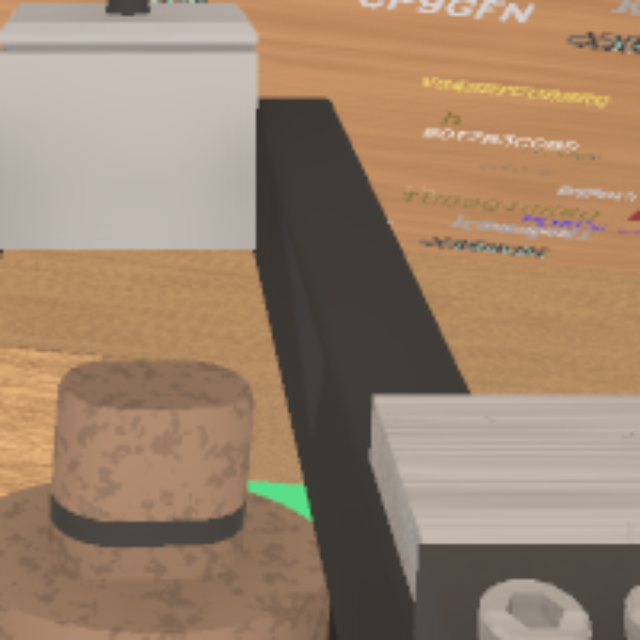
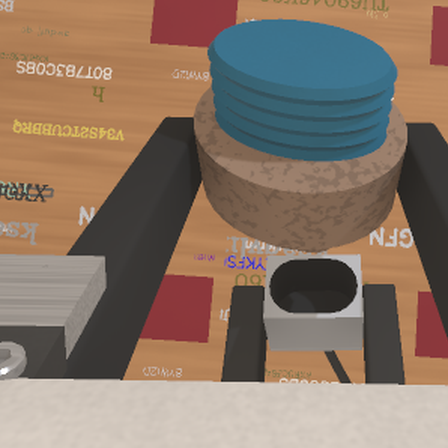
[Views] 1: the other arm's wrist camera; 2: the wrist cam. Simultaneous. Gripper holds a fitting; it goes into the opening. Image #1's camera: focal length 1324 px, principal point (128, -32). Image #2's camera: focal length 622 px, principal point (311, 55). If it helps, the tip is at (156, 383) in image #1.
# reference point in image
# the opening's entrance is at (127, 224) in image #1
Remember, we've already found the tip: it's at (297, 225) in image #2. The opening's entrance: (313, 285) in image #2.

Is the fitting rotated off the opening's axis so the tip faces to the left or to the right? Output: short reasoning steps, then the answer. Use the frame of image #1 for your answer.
Tip at (156, 383)
30 mm back along its center line: (142, 574)
If it were straight, that would be at (156, 574)
The difference has a component of 13.3 px to the left
At about 6.6 px/mm, that's 13.3 / 6.6 = 2.0 mm
Its tail end leans asin(2.0 / 30) = 4° that way, so its tip points to the right
Answer: Right
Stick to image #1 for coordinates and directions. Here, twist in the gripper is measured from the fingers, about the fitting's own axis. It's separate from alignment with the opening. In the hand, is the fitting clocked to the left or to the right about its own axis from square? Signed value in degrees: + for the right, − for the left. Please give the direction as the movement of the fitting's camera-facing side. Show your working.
Across its tip, its midline runs from (64, 384) to (246, 382)
Square in the fingers, that would run from (63, 377) to (249, 389)
So it's rolled about 10° to the right
Answer: +10
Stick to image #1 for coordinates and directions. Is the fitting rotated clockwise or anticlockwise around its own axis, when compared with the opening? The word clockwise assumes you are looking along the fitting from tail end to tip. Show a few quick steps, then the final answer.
Across its tip, its midline runs from (64, 384) to (246, 382)
Matched to the opening, that would run from (63, 377) to (249, 389)
So it's rolled about 10° clockwise
Answer: Clockwise
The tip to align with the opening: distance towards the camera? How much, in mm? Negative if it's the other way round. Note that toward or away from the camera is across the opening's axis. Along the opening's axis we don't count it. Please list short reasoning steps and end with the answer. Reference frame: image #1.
Image #1: tip at (156, 383), opening at (127, 224)
Image #2: tip at (297, 225), opening at (313, 285)
Let g be the gap along the axis, d the offset away from image #1's camera, and s the offset to the right in image #1
s ≈ 4.2 mm
In image #1 it looks 23.2 mm out along the axis: 0.96 g - 0.28 d = 23.2
In image #2 it looks 18.8 mm out along the axis: 0.43 g + 0.9 d + 0.06 s = 18.8
Solving: g = 26.5 mm, d = 8.0 mm
Answer: +8.0
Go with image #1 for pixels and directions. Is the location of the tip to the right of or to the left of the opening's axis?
Right
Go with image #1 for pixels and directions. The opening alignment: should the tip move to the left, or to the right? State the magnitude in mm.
Left, 4.2 mm
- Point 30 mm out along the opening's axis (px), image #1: (127, 429)
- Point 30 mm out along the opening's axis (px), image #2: (309, 241)
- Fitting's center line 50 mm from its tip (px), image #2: (299, 129)
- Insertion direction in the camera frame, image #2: [0.04, 0.71, 0.70]
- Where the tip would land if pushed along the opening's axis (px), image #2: (301, 264)
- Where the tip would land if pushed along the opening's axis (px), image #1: (157, 209)
